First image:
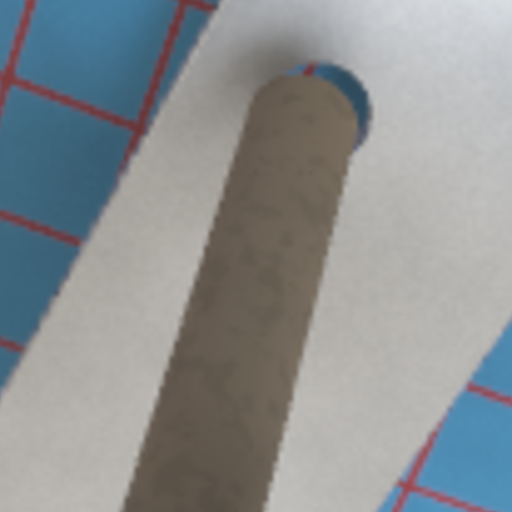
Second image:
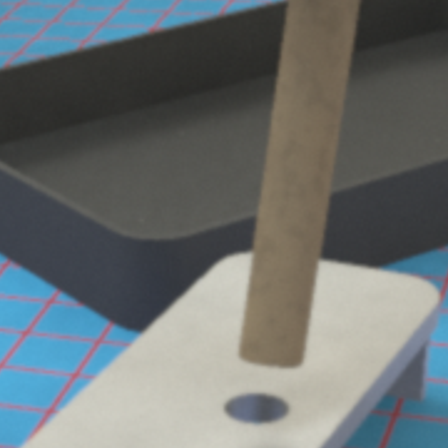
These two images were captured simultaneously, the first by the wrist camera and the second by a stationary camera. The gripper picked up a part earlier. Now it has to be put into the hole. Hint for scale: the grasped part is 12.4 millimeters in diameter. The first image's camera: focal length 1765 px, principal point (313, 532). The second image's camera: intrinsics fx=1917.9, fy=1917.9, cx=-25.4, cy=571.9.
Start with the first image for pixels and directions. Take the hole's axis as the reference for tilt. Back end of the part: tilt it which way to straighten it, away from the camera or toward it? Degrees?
Toward the camera, 16°
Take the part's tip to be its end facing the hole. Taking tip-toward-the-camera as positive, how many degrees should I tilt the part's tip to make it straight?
-16 degrees
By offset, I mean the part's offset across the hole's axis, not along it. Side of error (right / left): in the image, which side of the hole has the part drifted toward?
Left
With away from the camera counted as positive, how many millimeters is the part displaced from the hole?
-3.3 mm
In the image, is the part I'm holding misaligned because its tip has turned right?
Yes
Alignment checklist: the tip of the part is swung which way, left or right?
right
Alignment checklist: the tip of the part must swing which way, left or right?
left
